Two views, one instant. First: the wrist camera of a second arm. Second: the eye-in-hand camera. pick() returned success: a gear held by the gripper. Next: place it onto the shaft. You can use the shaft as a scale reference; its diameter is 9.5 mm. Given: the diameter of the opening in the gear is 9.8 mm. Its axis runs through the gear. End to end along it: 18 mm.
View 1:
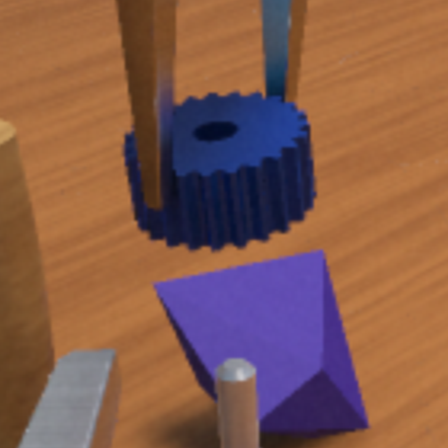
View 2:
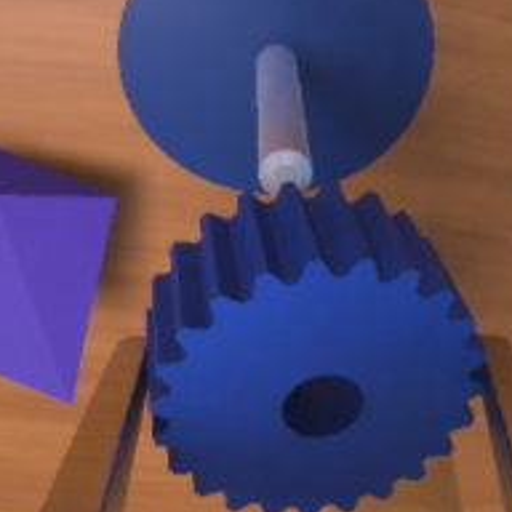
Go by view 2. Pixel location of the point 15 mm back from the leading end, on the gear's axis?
(318, 389)
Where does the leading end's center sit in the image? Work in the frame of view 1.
(225, 204)
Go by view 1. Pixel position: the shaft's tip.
(234, 363)
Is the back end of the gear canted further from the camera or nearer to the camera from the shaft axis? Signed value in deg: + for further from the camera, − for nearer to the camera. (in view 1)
-5
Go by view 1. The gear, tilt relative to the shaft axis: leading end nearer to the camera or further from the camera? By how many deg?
further, 5°
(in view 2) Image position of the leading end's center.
(297, 316)
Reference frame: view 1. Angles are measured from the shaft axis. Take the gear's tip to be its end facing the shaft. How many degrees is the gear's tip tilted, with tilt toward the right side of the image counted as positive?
4°
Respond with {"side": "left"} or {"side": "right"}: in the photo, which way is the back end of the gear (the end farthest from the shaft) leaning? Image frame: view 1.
{"side": "left"}
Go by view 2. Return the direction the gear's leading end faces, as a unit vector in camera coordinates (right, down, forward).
[-0.17, -0.63, 0.76]
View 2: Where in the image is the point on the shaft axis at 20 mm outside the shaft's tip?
(290, 236)
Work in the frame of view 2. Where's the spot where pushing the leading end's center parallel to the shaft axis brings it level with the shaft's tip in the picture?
(286, 179)
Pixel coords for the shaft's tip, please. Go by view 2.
(285, 179)
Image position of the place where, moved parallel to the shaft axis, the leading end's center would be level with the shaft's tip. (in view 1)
(234, 364)
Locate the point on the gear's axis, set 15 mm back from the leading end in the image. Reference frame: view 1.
(217, 144)
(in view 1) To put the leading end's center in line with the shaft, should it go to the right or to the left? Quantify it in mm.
right, 0.1 mm
